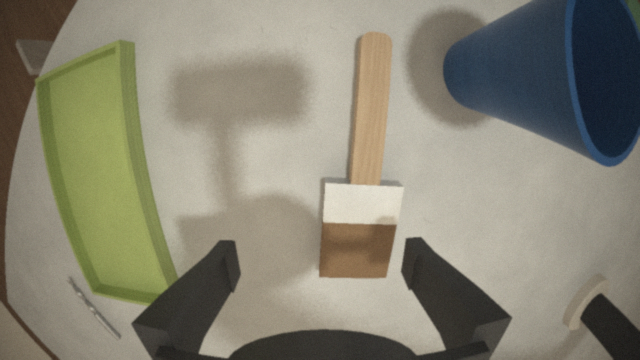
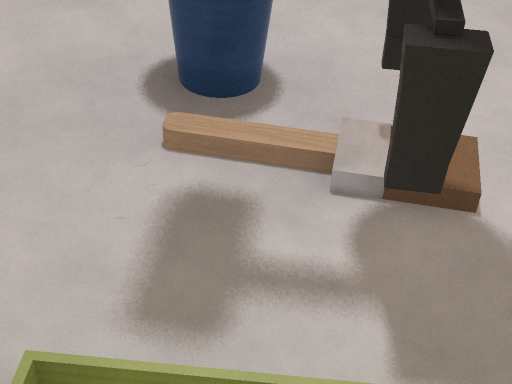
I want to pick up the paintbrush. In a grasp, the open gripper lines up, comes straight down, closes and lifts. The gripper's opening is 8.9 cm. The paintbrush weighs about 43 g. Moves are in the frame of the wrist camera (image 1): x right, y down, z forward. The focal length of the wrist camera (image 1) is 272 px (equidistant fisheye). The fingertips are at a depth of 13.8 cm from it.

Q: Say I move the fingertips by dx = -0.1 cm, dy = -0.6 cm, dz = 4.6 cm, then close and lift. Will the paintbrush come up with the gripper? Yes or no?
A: No

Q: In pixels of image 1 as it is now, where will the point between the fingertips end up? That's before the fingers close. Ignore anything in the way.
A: [318, 231]

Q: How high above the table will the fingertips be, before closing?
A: 0.3 cm
